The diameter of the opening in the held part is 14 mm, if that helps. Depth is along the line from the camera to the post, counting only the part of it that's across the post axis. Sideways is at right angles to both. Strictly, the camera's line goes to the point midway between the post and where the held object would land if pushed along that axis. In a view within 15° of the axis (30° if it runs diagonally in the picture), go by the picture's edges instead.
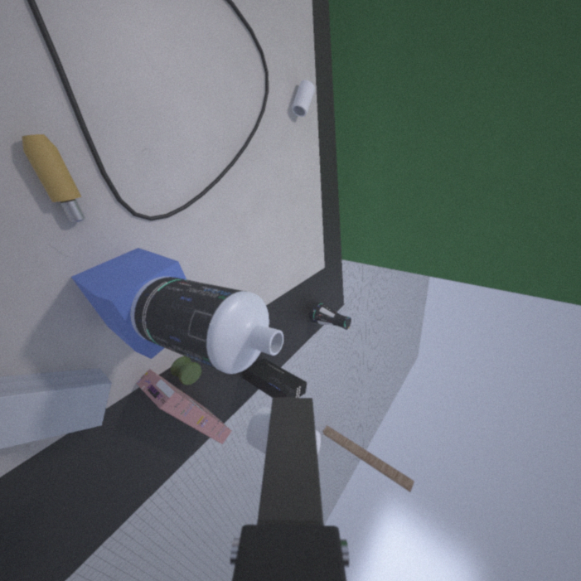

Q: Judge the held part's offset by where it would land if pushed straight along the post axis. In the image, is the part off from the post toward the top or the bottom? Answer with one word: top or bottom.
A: bottom

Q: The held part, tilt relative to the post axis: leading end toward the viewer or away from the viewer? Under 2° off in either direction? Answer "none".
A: away

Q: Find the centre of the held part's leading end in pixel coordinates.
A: (259, 425)

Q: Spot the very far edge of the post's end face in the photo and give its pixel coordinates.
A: (282, 346)

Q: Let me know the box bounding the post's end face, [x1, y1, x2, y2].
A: [269, 330, 283, 355]

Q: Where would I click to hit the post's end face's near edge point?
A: (271, 338)

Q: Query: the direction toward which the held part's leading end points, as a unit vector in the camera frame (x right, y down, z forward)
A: [-0.82, -0.12, 0.56]

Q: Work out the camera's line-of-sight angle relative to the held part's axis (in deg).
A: 57

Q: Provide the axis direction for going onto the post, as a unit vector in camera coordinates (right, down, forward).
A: [-0.86, -0.16, 0.49]

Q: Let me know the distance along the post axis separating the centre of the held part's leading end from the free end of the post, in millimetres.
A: 1.0

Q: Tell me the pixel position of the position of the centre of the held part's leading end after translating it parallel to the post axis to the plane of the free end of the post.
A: (257, 425)
